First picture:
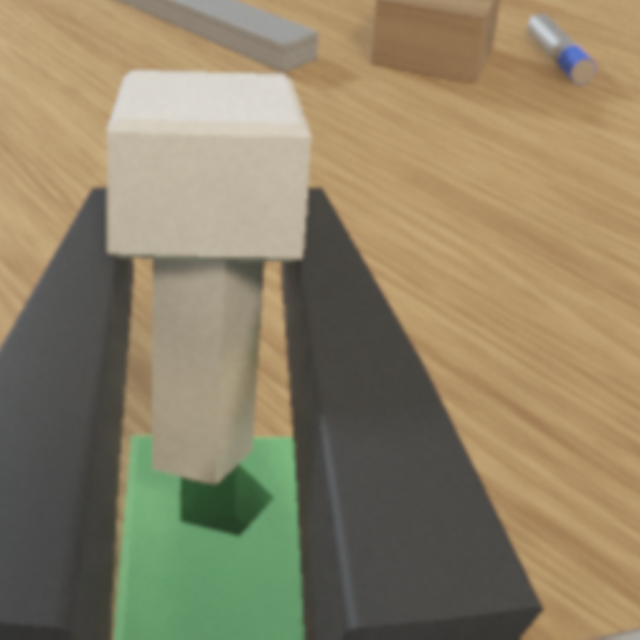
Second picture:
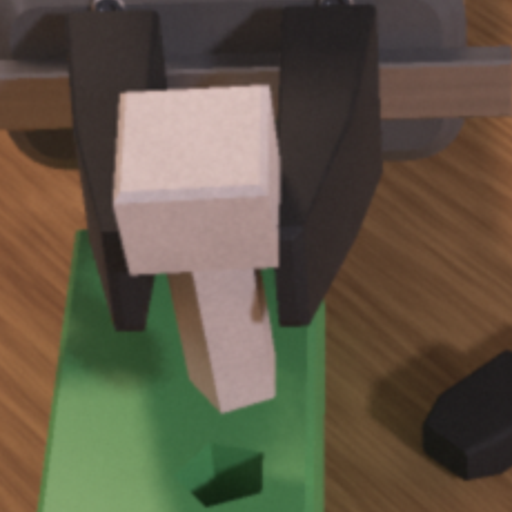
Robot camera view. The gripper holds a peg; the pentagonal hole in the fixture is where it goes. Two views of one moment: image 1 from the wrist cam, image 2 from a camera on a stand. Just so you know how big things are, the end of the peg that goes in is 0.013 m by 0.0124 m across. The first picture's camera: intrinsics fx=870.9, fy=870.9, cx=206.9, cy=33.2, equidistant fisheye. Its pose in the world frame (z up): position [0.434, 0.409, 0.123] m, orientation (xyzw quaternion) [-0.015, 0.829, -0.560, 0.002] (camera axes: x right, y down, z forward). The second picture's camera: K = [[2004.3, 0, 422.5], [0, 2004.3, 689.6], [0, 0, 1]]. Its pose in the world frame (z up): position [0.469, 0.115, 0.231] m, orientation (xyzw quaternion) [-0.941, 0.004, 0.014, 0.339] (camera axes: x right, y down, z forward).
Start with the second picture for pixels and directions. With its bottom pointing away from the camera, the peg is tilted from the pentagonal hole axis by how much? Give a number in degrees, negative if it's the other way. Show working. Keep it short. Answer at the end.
Bottom at [236, 377]
30 mm back along its center line: [209, 232]
If it were straight, that would be at [213, 207]
The difference has a component of 21.7 px closer to the camera
At about 4.62 px/mm, that's 21.7 / 4.62 = 4.7 mm
Its top leans asin(4.7 / 30) = 9° that way, so its bottom points farther from the camera
Answer: 9

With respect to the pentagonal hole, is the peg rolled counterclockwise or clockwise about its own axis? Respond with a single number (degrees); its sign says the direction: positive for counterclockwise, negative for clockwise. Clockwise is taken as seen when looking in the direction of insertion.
0

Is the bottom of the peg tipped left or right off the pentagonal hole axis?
right

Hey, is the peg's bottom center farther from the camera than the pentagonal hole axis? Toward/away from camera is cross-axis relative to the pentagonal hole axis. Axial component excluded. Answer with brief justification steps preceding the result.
The second picture: bottom at [236, 377], pentagonal hole at [222, 474]
The first picture: bottom at [197, 450], pentagonal hole at [222, 497]
Let g be the gap along the axis, d the offset away from the second picture's camera, and s the offset to the right in the second picture
s ≈ 4.0 mm
In the second picture it looks 13.5 mm out along the axis: 0.72 g + 0.69 d - 0.01 s = 13.5
In the first picture it looks 6.1 mm out along the axis: 0.61 g - 0.78 d - 0.14 s = 6.1
Solving: g = 15.4 mm, d = 3.5 mm
Answer: yes

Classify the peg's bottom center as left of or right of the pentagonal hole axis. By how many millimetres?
4.0 mm right

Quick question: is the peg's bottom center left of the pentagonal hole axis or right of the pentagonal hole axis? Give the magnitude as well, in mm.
4.0 mm right

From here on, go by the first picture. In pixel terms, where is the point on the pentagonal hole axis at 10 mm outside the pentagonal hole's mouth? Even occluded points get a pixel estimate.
[224, 453]

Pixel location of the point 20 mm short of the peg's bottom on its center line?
[202, 318]

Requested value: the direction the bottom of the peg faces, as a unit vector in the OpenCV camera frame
[-0.03, 0.97, 0.22]

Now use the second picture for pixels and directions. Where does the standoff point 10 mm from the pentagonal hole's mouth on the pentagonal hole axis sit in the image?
[215, 424]

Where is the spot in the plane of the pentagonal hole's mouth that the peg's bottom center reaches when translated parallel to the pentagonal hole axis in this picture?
[246, 454]

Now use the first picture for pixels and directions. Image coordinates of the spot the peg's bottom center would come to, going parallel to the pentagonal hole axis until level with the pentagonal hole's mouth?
[197, 519]

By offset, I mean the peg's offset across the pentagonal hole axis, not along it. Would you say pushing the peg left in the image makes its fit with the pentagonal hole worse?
Yes

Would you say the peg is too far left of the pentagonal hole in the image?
Yes
